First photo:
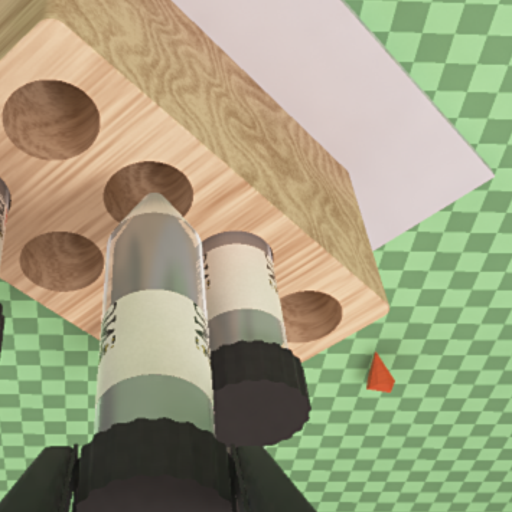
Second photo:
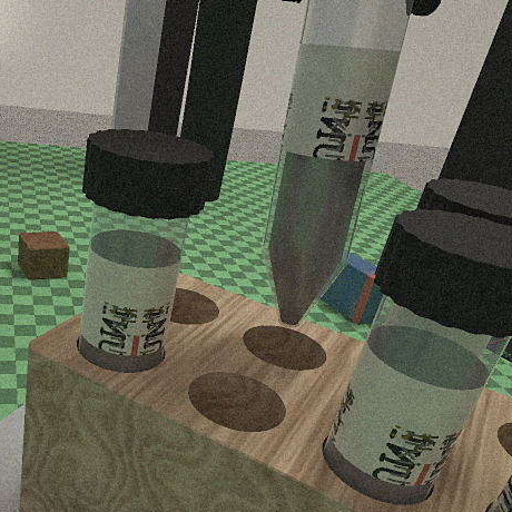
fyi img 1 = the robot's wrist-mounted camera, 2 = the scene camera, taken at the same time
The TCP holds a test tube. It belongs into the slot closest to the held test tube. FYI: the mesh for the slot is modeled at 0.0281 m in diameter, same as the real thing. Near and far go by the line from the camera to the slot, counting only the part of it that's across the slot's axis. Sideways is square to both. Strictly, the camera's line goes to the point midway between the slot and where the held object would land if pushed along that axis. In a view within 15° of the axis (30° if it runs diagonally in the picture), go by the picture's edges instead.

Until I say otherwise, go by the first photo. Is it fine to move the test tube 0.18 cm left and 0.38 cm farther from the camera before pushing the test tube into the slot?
No. Swing the test tube's rear end 5° farther from the camera, pivoting on its tip. Then make that move, and guide it straight in.
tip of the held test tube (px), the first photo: (154, 201)
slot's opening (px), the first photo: (148, 197)
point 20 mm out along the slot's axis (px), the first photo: (150, 240)
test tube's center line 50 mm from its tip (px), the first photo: (154, 313)
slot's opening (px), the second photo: (284, 346)
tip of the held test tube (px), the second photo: (288, 323)
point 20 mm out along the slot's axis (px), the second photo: (300, 293)
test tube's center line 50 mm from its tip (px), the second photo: (321, 172)
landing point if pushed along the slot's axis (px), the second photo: (283, 340)
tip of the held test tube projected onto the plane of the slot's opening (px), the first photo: (153, 187)
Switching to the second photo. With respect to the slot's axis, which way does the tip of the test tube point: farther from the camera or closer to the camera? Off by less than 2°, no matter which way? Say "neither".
closer
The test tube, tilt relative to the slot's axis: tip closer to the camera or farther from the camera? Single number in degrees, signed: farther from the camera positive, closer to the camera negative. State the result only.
-3
